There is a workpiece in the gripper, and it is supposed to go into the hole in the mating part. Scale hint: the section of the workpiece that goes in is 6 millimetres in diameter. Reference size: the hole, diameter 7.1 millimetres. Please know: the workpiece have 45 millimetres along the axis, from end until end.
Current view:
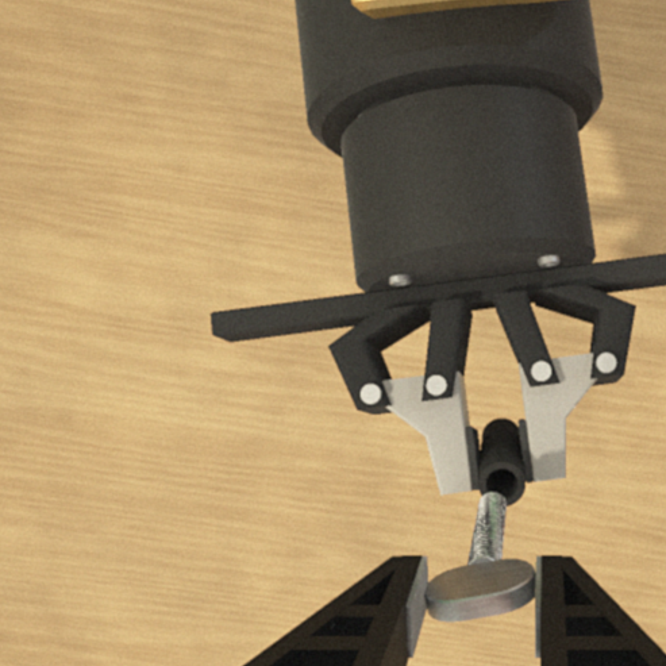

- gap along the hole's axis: 12.7 mm
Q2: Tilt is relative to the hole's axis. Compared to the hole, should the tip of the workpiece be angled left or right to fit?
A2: Left.
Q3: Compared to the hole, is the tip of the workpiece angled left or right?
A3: Right.
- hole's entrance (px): [502, 484]
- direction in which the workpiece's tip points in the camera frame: [-0.01, -0.18, 0.98]
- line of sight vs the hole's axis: 20°
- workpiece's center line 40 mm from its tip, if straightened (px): [491, 594]
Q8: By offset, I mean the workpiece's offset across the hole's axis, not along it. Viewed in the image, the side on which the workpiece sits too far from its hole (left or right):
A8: Left
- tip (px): [492, 504]
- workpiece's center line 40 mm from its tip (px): [480, 594]
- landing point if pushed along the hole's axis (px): [493, 483]
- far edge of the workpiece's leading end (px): [492, 518]
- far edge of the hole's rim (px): [502, 499]
